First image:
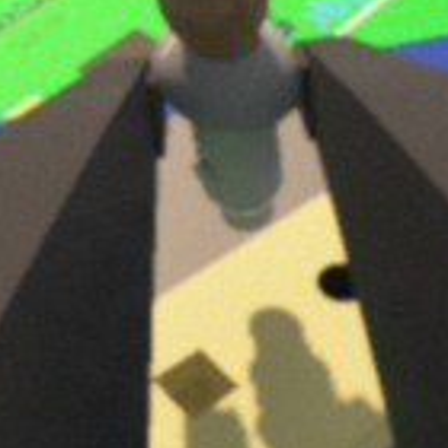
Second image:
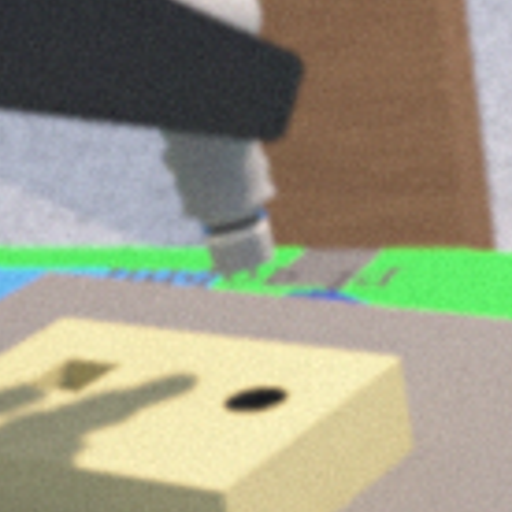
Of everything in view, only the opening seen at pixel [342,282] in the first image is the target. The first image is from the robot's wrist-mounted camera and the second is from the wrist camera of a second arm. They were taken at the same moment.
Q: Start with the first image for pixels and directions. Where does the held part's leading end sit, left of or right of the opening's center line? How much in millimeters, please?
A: 14 mm left

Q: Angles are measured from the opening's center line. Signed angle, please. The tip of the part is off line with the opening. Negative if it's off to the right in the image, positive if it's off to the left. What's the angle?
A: -6°

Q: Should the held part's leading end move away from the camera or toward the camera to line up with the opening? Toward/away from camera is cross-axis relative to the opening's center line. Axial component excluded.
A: toward

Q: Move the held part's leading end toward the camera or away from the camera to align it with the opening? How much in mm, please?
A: 3 mm toward

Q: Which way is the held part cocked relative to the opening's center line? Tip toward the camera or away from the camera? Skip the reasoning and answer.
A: away

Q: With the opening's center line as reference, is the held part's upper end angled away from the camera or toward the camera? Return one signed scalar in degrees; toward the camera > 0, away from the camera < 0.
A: 4
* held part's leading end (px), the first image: (247, 212)
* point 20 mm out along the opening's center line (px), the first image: (354, 190)
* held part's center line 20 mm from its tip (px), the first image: (232, 116)
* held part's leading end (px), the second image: (244, 265)
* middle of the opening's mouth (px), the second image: (255, 399)
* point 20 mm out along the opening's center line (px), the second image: (226, 234)
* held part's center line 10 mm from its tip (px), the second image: (223, 184)
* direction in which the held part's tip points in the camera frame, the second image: [0.24, 0.92, 0.31]
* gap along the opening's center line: 11 mm
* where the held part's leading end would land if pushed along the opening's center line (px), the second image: (259, 351)
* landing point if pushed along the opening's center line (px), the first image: (246, 261)
